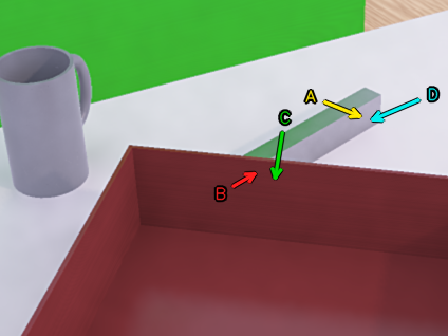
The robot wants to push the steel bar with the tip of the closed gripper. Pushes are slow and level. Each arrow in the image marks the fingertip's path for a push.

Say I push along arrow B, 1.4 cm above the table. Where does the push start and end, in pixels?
From (233, 186) to (254, 173)

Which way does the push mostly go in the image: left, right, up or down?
right

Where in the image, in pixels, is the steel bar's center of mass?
(315, 137)

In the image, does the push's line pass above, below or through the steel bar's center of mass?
Through it

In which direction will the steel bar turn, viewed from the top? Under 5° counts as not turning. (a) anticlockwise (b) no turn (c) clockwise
b
